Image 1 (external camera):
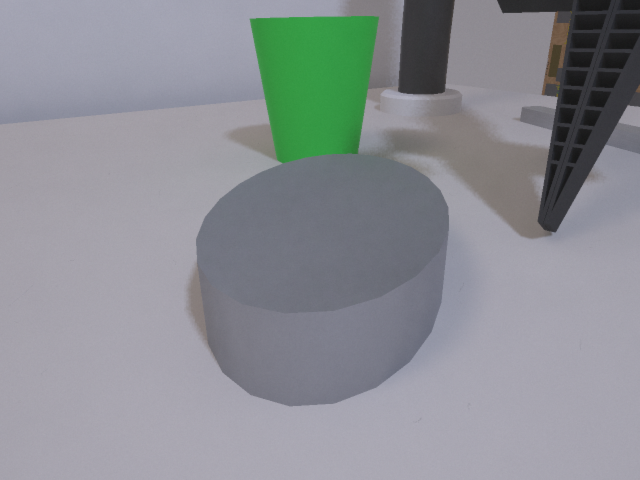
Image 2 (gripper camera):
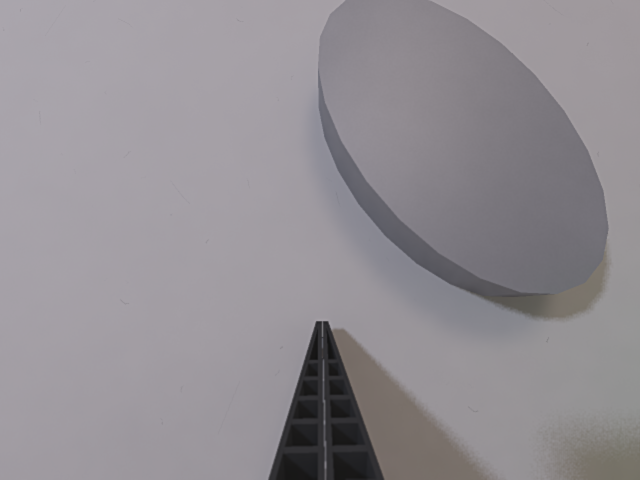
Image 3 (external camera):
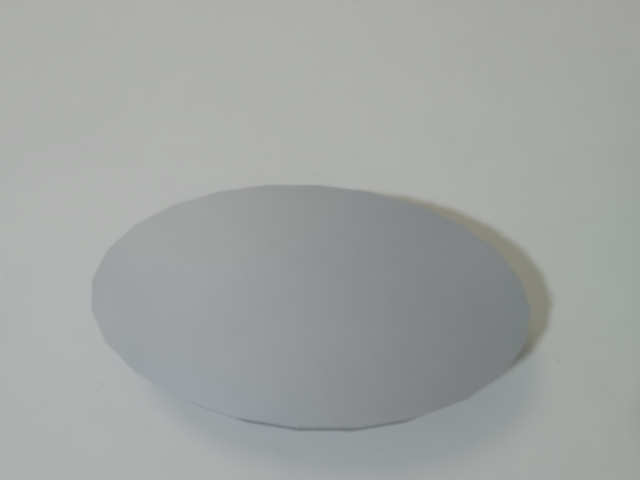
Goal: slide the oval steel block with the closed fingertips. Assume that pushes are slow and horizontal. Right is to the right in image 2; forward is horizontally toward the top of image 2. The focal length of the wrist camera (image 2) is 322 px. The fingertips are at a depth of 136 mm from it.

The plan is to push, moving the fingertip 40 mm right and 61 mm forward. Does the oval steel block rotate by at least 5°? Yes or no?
No

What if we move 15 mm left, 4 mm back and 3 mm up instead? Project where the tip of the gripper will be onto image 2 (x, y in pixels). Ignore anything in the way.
(285, 348)

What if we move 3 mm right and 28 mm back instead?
(331, 408)

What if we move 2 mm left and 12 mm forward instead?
(318, 308)

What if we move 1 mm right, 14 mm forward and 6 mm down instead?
(323, 303)

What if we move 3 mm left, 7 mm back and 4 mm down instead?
(314, 351)
